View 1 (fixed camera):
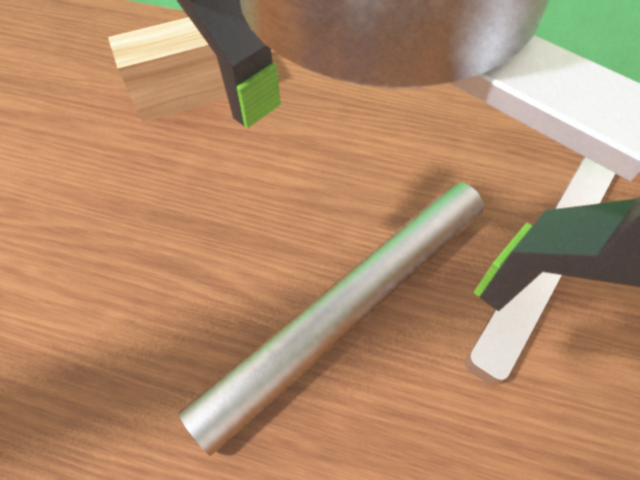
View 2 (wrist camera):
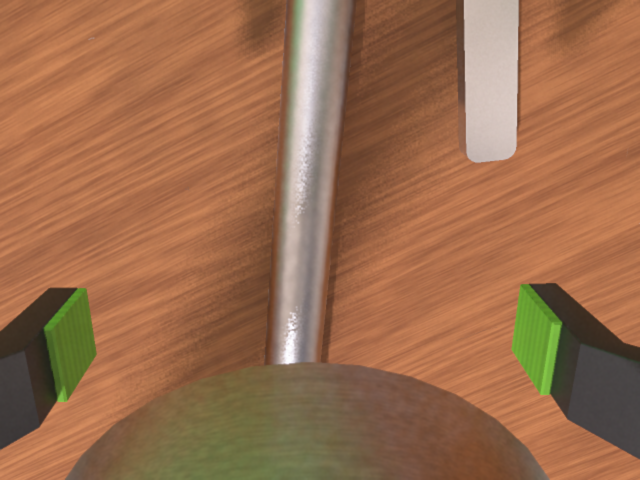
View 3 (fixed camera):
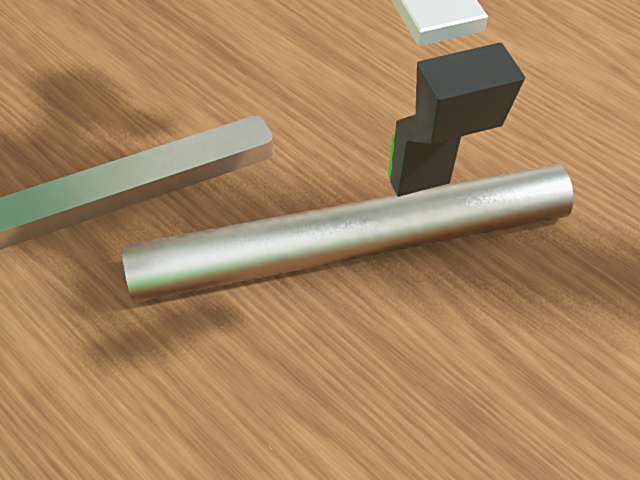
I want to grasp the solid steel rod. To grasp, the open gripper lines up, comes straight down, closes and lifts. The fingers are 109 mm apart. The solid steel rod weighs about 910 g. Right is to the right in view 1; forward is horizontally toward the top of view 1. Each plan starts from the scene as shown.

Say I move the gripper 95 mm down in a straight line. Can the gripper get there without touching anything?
Yes.

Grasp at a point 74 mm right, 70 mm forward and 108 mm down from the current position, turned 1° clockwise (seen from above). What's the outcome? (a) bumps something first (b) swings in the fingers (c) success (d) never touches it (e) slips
a

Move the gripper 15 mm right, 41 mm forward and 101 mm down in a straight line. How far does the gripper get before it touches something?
All the way
